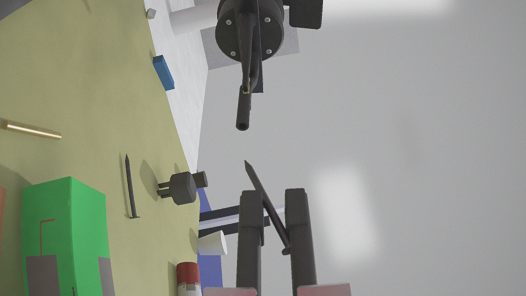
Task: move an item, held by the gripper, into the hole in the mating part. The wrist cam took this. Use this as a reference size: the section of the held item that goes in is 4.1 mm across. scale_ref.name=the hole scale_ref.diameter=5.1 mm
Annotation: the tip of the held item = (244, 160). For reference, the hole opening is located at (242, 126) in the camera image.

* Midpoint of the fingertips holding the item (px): (273, 202)
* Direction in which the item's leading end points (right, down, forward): [-0.39, -0.66, 0.64]
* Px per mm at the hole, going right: 1.7
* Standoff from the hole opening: 26 mm
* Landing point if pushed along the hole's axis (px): (246, 128)
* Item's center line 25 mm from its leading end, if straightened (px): (242, 198)

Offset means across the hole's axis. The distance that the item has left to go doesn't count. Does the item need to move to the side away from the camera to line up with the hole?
No

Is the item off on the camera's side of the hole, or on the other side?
the other side

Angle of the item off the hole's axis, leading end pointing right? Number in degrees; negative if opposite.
-23

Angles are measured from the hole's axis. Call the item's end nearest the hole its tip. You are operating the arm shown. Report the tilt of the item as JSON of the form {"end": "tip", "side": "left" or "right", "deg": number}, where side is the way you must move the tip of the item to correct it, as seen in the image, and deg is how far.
{"end": "tip", "side": "right", "deg": 23}
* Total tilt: 23°
